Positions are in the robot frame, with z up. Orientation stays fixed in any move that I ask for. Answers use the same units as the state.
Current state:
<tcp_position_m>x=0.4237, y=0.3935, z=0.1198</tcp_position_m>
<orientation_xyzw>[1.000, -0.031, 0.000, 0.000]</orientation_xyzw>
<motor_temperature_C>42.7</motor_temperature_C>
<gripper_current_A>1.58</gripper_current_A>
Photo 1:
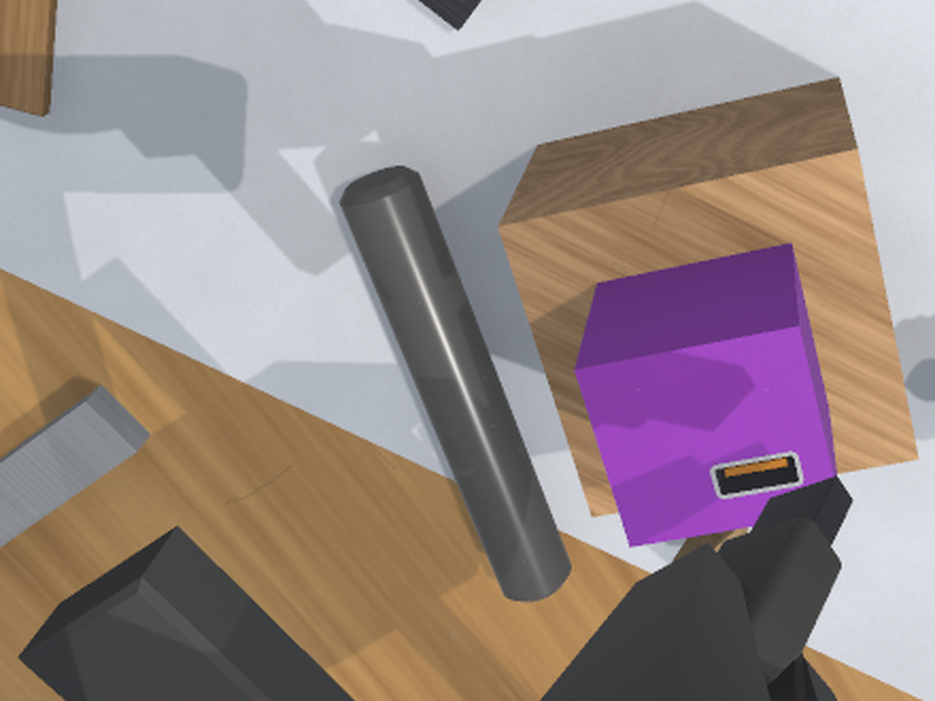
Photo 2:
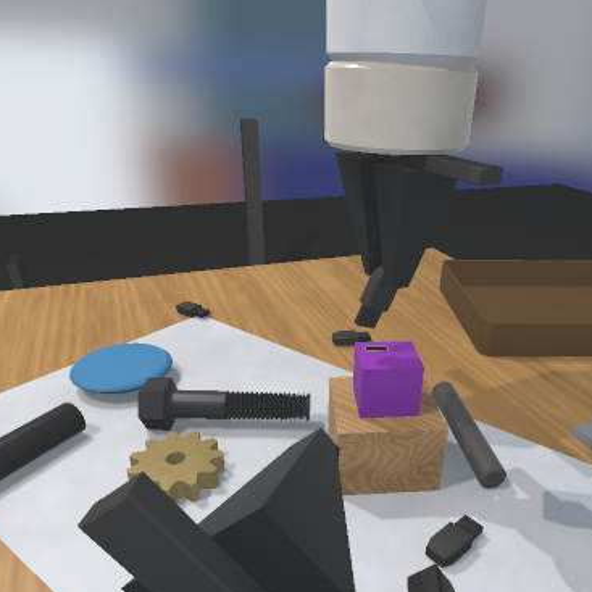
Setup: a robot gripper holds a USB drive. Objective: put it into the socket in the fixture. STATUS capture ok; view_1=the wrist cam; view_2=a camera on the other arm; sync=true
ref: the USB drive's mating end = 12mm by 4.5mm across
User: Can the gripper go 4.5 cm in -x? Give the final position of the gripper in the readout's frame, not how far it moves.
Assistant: x=0.3787, y=0.3935, z=0.1198

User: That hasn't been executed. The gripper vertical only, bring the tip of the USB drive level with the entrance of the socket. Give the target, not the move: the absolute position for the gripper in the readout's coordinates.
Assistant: x=0.4237, y=0.3935, z=0.1021
